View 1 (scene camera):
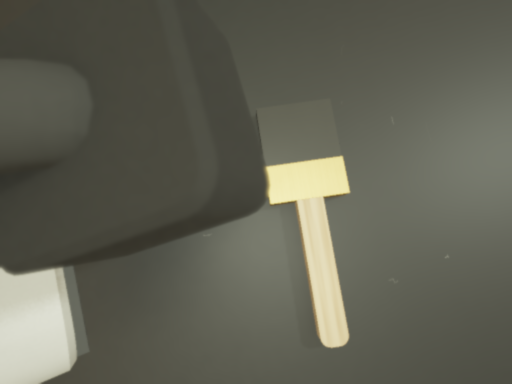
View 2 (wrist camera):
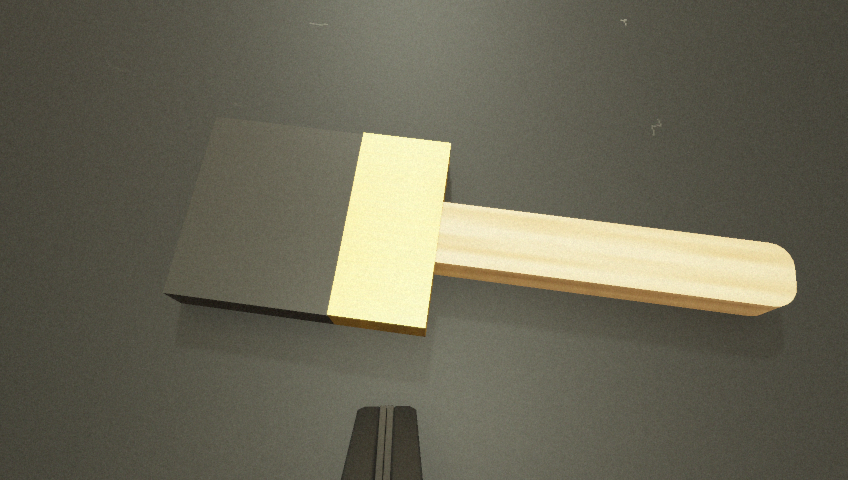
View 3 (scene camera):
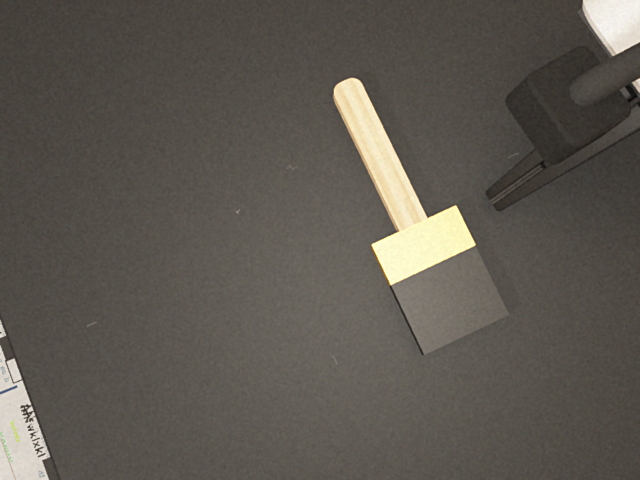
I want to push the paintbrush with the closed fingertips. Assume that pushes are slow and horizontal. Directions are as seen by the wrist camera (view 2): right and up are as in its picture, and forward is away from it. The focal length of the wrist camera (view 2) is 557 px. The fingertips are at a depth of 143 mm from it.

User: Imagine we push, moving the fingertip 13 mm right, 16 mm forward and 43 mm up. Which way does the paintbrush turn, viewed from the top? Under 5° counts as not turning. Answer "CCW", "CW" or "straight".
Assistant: CCW

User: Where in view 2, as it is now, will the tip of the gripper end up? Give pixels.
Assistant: [436, 245]

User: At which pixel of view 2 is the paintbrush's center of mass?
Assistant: [418, 235]

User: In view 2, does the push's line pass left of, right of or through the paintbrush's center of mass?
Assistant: Right of it

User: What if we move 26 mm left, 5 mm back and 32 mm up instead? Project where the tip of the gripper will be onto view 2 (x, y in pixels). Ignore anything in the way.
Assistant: [283, 291]

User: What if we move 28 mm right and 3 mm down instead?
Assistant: [498, 427]

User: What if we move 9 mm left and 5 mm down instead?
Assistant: [354, 433]
